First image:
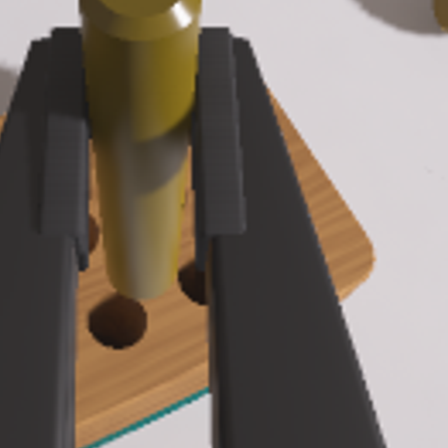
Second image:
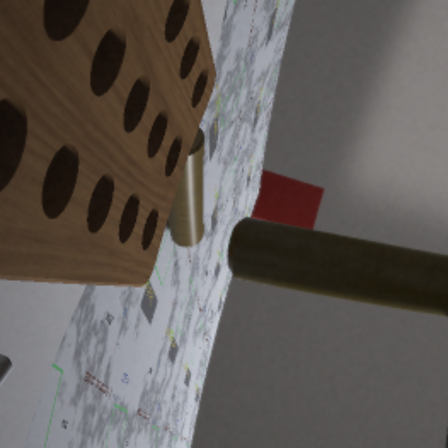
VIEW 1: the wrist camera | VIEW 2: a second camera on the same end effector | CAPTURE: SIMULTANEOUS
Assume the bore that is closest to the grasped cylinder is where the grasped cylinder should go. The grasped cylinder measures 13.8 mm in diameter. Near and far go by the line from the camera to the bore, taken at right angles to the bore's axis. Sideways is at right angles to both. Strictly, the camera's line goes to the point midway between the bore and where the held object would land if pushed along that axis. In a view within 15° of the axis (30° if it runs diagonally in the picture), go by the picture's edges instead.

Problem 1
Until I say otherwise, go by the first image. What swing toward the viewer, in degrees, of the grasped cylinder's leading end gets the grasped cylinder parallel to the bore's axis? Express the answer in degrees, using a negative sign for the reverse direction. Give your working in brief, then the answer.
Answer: Leading end at [141, 269]
50 mm back along its center line: [140, 149]
If it were straight, that would be at [198, 150]
The difference has a component of 20.1 px toward the viewer
At about 5.92 px/mm, that's 20.1 / 5.92 = 3.4 mm
Its back end leans asin(3.4 / 50) = 4° that way, so its leading end points away from the viewer
Final answer: 4
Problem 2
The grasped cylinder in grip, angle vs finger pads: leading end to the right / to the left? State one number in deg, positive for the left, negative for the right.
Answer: 0
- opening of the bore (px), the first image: [117, 320]
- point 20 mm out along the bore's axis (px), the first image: [130, 292]
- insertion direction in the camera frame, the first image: [-0.17, 0.60, 0.78]
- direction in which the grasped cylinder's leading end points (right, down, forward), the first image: [0.00, 0.61, 0.79]
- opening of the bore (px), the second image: [101, 203]
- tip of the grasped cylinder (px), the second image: [234, 246]
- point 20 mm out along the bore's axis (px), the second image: [176, 228]
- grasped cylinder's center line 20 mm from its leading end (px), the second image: [319, 262]
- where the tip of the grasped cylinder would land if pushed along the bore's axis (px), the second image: [100, 203]
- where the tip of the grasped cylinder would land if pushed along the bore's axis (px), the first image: [116, 320]
